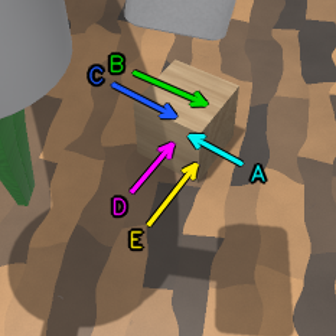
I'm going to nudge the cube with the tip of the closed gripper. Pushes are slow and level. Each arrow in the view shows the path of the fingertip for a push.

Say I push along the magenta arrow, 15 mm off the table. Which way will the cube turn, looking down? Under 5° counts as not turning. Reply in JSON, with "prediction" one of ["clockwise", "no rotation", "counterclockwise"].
{"prediction": "no rotation"}
